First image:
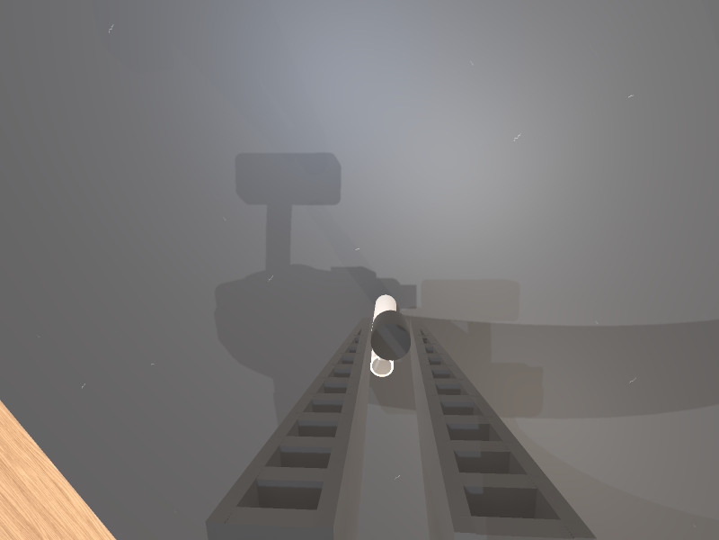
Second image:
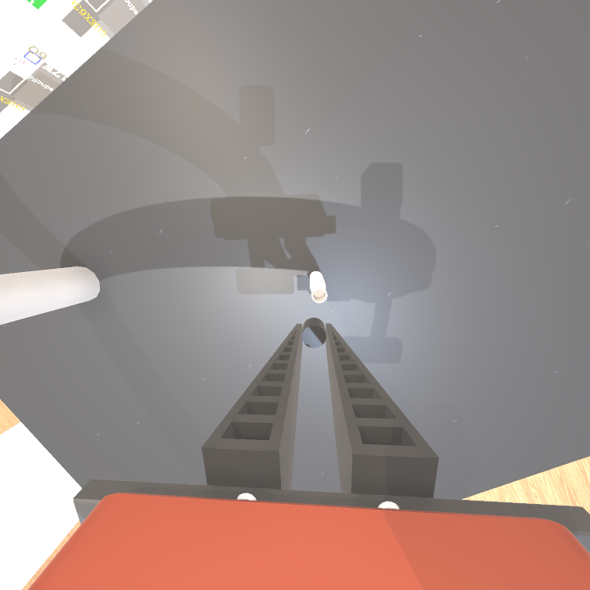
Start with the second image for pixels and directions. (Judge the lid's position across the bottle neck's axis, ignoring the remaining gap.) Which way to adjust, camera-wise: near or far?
Near.
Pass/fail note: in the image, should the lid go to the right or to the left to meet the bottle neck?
To the right
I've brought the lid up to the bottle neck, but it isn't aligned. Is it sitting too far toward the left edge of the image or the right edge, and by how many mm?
The left edge, 8 mm
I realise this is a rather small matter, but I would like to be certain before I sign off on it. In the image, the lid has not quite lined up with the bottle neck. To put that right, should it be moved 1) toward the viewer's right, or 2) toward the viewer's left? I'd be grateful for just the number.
1
